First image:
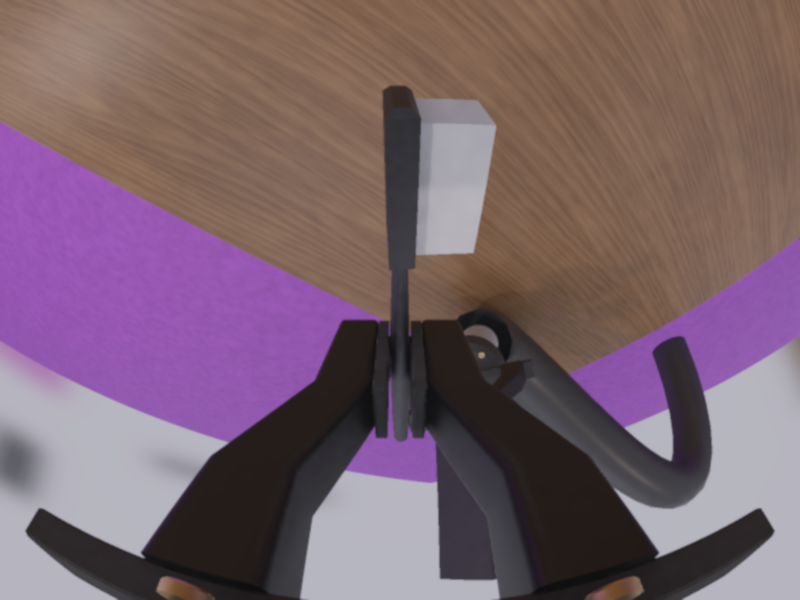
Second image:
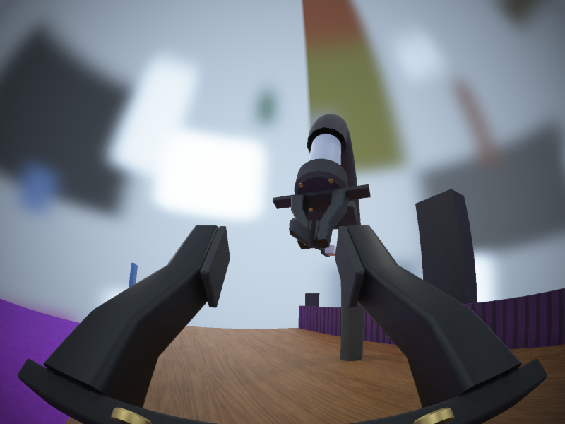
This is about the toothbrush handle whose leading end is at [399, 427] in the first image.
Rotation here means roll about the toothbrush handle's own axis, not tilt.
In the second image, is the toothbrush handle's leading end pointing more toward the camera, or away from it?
Toward
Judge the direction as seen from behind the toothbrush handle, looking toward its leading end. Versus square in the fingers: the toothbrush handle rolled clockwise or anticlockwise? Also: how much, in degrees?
Anticlockwise, 4 deg
